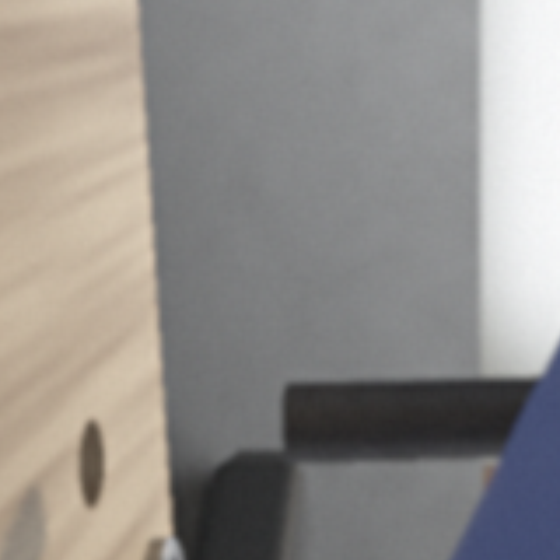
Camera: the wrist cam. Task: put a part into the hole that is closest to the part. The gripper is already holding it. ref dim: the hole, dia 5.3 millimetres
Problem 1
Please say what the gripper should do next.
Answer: Move the part 2.3 mm down in the image and 2.7 mm away from the camera. Then slide it straight in.
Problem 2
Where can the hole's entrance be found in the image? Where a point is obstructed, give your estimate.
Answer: (92, 463)
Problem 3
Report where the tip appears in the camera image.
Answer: (289, 423)
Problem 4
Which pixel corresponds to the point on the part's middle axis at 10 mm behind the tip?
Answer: (467, 418)
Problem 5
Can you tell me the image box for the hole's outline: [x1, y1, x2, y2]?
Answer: [78, 418, 104, 509]
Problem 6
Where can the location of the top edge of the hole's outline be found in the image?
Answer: (92, 417)
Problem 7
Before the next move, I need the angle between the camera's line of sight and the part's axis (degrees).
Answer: 79
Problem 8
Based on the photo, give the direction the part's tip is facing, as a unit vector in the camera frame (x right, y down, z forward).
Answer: [-1.00, 0.03, 0.01]
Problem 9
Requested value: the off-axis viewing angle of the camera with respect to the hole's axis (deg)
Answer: 74
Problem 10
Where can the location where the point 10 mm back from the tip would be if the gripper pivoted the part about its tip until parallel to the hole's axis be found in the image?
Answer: (467, 423)
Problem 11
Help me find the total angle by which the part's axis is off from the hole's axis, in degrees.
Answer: 2
